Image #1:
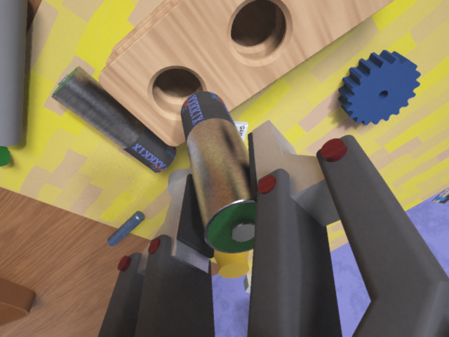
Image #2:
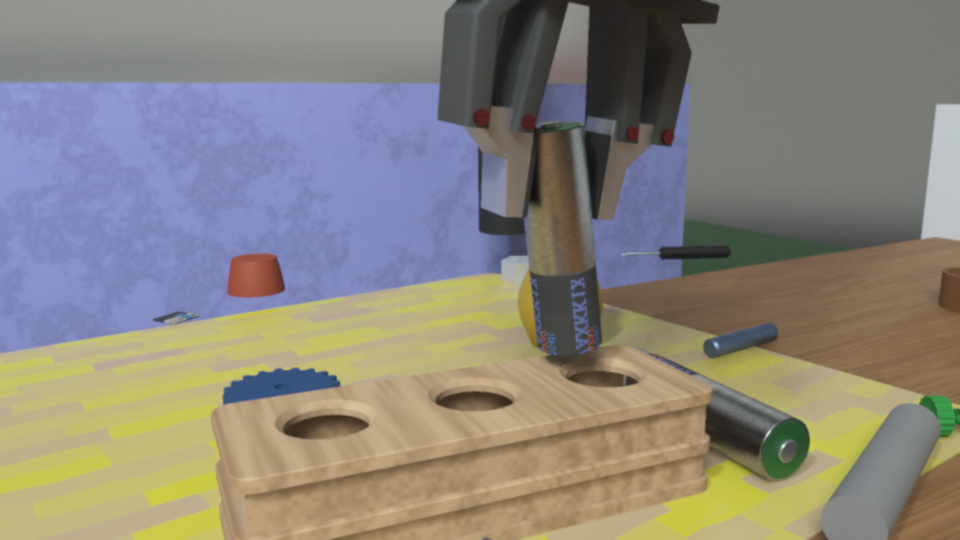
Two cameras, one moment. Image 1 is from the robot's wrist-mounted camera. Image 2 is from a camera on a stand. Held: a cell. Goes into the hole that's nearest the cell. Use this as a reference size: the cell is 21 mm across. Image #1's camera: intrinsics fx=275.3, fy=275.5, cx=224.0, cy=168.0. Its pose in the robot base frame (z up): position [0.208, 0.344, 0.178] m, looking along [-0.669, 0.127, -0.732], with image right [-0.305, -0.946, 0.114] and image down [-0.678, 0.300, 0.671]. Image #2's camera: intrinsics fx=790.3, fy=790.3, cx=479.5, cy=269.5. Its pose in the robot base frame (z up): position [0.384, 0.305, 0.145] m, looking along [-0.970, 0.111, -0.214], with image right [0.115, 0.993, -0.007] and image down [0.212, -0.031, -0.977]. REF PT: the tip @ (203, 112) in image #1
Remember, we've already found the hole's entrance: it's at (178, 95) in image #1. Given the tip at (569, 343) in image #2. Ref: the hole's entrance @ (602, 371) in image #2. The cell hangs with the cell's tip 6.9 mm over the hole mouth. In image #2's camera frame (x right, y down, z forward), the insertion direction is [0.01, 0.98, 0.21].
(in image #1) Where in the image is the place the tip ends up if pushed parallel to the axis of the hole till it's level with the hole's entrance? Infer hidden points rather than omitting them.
(202, 105)
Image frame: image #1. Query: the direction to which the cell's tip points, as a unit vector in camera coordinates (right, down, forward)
[-0.21, -0.59, 0.78]
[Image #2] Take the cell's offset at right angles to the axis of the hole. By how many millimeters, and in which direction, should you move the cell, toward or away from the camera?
6.7 mm toward the camera
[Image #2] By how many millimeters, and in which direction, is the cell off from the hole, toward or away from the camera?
6.7 mm away from the camera
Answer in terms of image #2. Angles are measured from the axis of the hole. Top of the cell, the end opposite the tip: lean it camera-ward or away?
Away
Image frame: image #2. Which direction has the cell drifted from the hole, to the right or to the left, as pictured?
It has drifted to the left.
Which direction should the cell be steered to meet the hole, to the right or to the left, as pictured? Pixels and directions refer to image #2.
It should be steered to the right.
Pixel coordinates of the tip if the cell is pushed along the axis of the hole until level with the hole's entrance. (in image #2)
(569, 363)
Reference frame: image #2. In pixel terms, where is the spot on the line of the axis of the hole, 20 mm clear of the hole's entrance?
(604, 310)
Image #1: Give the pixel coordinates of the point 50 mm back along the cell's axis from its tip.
(226, 181)
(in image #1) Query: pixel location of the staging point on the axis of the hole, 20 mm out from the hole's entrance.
(177, 118)
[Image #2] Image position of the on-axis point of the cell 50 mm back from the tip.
(555, 192)
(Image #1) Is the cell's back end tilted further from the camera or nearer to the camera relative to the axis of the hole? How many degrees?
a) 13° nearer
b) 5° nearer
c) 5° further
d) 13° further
b
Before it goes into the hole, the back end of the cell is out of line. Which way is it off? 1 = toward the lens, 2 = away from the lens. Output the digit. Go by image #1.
1
